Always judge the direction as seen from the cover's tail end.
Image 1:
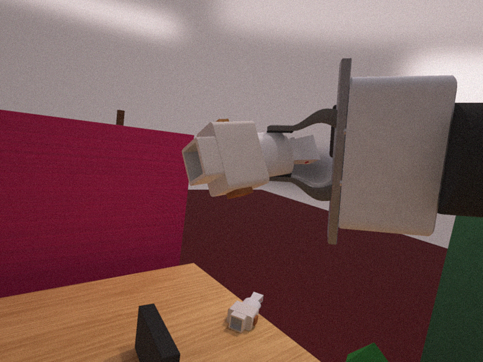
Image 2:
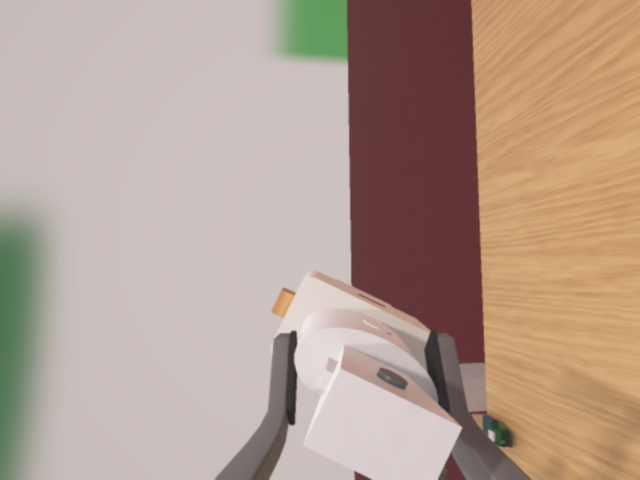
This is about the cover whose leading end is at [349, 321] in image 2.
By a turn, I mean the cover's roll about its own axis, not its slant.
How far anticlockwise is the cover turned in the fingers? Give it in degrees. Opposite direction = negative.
-25.8
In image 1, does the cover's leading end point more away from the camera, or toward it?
Toward
